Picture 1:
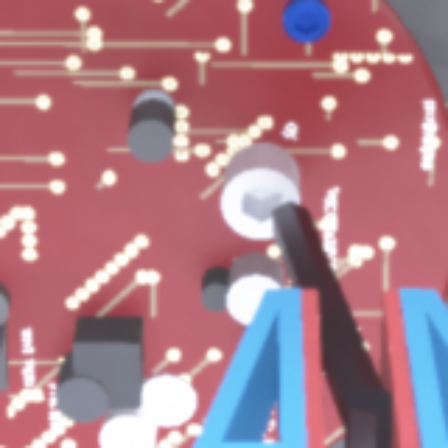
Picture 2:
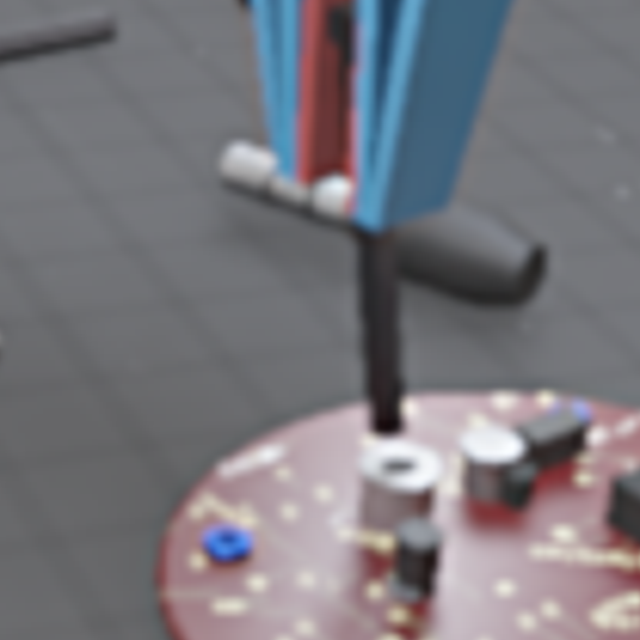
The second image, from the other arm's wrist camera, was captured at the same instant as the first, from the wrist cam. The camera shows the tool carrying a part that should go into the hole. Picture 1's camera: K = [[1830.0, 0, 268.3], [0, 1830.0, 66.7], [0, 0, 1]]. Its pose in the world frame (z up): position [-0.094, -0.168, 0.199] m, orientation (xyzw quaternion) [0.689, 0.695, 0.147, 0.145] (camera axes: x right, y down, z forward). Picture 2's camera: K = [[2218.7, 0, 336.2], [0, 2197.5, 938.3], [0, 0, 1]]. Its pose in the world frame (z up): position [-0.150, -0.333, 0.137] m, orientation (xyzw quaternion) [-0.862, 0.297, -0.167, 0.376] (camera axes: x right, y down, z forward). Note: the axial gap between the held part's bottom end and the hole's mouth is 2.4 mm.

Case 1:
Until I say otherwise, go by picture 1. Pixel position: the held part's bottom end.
(289, 218)
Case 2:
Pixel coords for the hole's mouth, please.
(261, 203)
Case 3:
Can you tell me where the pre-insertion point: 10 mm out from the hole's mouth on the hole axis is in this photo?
(261, 246)
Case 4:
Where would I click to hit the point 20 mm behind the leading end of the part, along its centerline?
(320, 297)
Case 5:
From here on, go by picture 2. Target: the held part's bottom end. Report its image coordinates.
(387, 433)
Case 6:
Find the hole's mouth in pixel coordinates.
(400, 465)
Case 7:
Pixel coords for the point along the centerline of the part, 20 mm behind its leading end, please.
(375, 264)
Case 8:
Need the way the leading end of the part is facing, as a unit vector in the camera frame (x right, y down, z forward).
[0.08, 0.79, 0.60]
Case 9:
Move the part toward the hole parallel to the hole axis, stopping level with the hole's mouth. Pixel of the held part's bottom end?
(386, 452)
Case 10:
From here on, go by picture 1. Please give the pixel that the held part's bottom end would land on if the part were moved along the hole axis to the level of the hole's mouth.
(289, 208)
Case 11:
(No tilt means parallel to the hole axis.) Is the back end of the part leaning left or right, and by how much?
Right, 9°
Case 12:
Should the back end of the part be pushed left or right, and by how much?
Left, 9°
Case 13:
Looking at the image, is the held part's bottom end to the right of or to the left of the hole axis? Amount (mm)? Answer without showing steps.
right, 3.2 mm
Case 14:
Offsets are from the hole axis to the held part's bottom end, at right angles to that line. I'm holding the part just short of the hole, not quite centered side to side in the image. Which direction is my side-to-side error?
Rightward.
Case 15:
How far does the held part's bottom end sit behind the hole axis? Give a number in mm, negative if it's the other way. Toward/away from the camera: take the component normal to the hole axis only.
+0.6
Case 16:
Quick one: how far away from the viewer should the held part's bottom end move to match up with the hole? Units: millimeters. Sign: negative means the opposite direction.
-0.6
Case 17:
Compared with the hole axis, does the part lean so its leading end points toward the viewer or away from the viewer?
away
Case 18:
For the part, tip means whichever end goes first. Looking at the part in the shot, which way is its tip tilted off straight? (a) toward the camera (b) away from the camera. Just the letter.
b
